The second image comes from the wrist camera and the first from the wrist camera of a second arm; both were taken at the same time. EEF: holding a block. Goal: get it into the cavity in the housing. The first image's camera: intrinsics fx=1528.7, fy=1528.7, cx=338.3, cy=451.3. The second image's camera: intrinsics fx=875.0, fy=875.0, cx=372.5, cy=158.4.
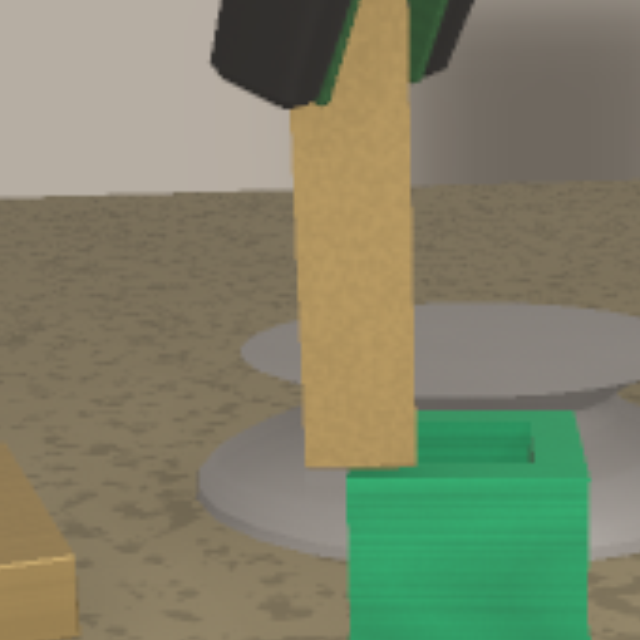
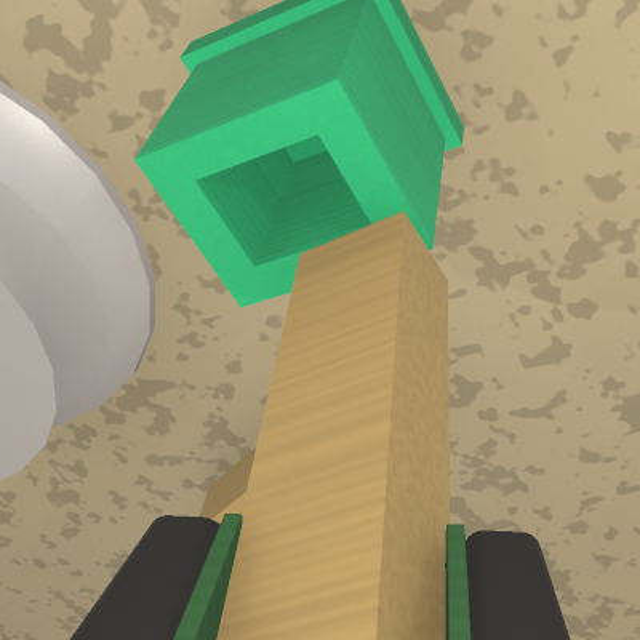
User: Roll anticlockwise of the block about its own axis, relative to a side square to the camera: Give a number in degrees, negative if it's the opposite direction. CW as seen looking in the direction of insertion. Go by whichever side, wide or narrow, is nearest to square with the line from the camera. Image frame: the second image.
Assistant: 33.8
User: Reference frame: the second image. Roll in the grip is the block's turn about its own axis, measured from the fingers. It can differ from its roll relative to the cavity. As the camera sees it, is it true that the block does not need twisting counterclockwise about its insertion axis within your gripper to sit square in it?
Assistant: Yes
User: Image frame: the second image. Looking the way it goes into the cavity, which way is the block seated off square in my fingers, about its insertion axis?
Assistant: Counterclockwise
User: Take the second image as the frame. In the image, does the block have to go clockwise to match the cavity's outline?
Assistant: Yes.
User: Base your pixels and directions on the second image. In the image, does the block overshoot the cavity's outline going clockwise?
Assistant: No.
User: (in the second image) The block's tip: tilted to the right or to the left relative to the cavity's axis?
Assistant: left
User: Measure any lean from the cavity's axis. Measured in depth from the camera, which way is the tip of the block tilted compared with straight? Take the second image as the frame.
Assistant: Away from the camera
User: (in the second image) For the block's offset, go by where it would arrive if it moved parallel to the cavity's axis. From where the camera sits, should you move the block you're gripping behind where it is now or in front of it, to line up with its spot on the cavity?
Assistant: In front
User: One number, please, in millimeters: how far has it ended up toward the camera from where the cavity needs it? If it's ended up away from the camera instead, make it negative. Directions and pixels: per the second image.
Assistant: -4.6 mm
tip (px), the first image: [362, 446]
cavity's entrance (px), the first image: [468, 442]
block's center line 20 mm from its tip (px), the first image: [357, 277]
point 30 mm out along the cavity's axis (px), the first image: [467, 190]
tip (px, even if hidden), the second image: [374, 264]
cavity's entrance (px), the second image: [284, 204]
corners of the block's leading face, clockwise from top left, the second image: [304, 253], [402, 212], [443, 276], [348, 313]
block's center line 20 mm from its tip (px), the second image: [362, 376]
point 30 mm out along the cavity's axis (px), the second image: [221, 377]
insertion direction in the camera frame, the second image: [0.13, -0.54, 0.83]
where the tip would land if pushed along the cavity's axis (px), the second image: [375, 257]
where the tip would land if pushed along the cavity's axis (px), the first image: [363, 458]
